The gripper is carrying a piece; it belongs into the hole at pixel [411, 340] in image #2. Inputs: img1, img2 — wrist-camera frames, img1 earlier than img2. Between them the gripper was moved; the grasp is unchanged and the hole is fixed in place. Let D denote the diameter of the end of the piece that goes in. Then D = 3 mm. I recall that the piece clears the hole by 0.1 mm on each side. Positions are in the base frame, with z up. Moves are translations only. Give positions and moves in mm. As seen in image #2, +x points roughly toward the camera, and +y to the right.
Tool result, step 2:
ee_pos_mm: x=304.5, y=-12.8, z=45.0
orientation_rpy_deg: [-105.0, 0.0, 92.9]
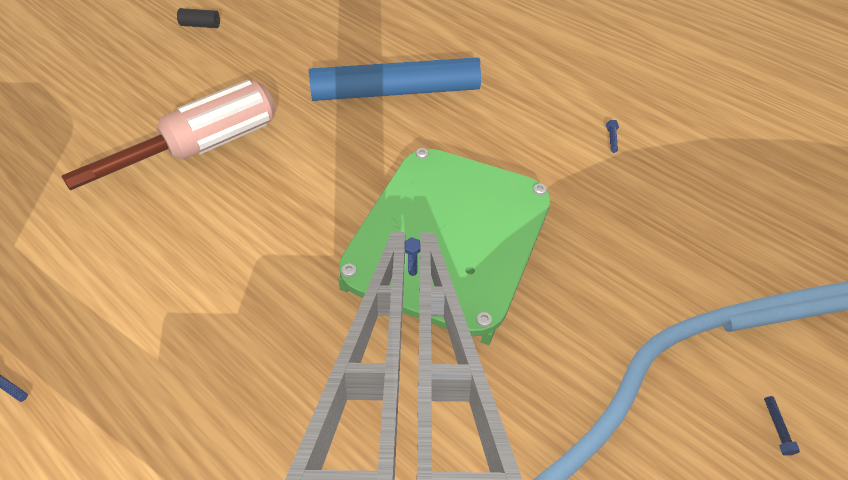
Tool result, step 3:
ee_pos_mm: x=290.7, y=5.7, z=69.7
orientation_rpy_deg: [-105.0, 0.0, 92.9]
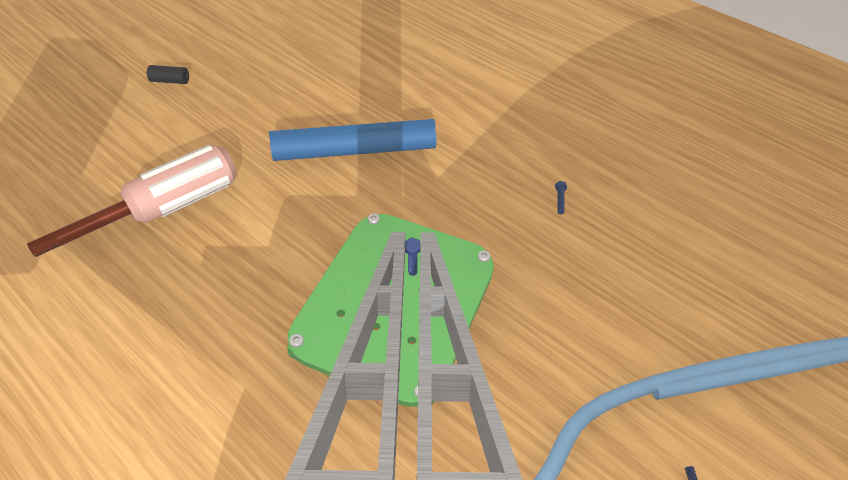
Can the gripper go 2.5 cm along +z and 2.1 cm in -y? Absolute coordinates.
x=290.7, y=-15.3, z=94.7
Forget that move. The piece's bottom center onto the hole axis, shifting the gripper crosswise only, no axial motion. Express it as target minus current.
x=6.2, y=0.2, z=0.0
